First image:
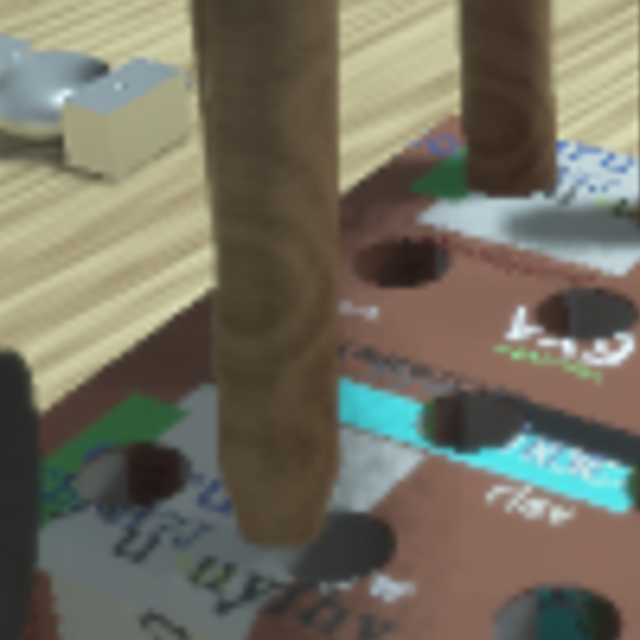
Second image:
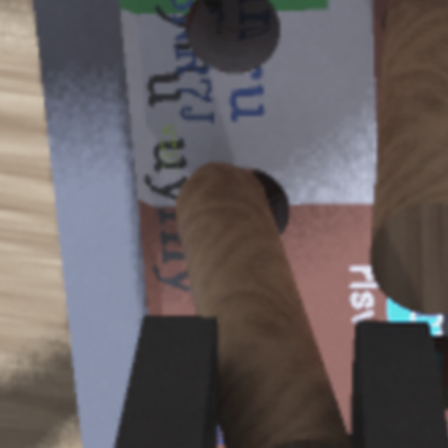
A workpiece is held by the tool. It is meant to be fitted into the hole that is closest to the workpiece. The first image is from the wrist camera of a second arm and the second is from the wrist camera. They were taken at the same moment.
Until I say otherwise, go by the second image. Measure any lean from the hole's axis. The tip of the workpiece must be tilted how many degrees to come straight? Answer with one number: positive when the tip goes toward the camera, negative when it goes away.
+7°

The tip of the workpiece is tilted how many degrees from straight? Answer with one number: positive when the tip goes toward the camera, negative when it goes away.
-7°

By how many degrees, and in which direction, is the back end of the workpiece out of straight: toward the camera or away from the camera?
7°, toward the camera

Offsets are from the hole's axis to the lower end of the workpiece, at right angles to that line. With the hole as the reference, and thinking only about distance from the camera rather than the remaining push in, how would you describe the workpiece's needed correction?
Further from the camera

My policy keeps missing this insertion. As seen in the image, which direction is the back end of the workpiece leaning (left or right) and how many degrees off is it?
Right, 10 degrees

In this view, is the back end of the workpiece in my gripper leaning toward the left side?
No

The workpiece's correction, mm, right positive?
3.0 mm
